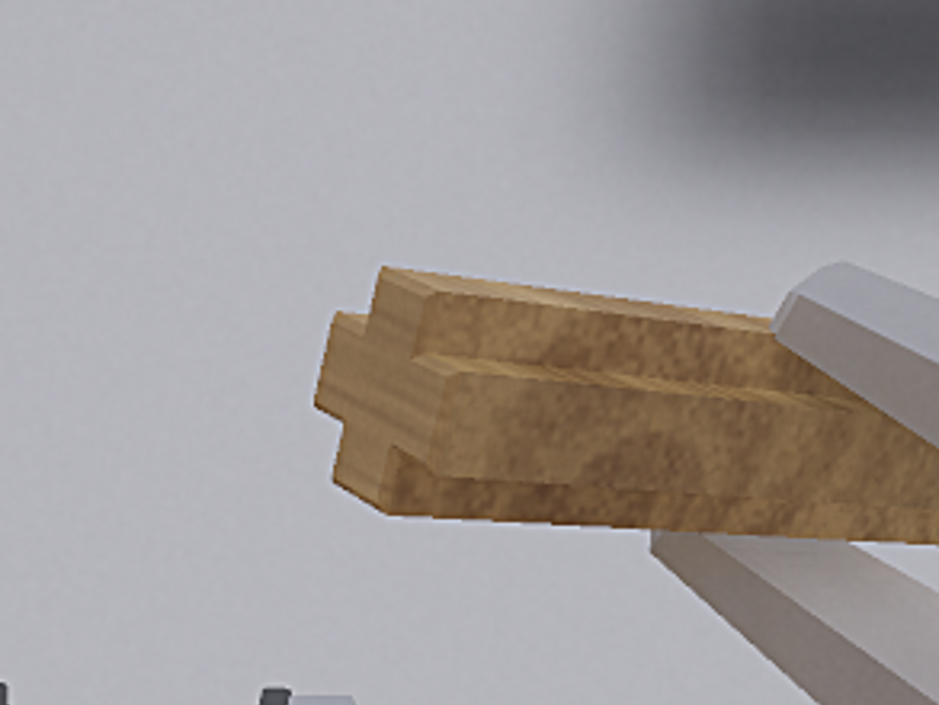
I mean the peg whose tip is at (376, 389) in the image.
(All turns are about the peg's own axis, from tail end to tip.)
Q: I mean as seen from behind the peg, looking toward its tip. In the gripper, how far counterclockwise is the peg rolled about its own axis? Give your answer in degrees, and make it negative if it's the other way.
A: -19
